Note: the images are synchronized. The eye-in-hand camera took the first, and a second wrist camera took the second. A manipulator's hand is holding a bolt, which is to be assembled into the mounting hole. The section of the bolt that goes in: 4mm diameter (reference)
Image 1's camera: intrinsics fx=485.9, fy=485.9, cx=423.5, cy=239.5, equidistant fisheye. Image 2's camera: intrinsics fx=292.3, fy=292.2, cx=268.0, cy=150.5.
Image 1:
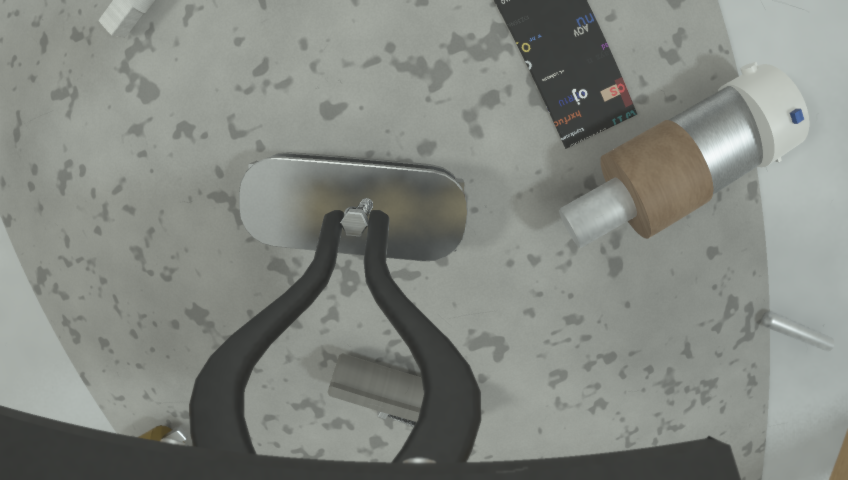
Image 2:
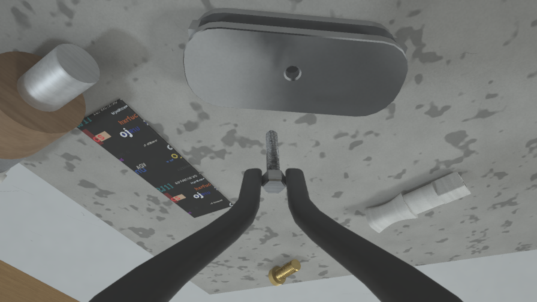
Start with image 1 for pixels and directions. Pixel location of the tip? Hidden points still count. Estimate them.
[366, 204]

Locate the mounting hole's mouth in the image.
[353, 215]

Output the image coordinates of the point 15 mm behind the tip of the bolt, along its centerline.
[358, 217]

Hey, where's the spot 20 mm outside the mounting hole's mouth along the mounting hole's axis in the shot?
[343, 230]

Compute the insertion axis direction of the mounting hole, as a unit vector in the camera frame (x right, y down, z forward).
[0.00, -0.29, 0.96]

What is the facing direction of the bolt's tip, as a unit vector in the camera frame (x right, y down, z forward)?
[0.03, -0.29, 0.96]

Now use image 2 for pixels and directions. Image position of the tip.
[271, 134]

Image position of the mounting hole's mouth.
[292, 73]

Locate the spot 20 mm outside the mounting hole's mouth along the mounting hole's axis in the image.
[295, 105]

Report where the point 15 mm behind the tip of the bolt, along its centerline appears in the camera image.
[273, 167]

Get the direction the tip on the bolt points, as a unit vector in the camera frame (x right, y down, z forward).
[-0.03, -0.70, 0.71]

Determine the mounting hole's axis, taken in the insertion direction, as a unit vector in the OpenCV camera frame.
[0.01, -0.71, 0.71]

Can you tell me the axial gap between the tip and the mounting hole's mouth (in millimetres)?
23.4

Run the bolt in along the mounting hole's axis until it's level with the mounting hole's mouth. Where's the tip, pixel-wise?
[271, 94]

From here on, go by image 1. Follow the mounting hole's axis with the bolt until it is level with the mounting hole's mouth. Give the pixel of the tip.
[374, 189]

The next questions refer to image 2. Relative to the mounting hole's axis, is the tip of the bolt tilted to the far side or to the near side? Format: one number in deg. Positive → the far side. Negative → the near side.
0

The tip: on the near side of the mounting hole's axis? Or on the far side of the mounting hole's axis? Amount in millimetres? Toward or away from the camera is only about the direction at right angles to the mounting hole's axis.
8.6 mm to the far side

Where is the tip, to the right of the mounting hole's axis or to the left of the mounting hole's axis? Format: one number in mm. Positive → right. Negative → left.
-8.3

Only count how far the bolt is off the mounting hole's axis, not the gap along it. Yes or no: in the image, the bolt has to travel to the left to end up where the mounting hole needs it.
No
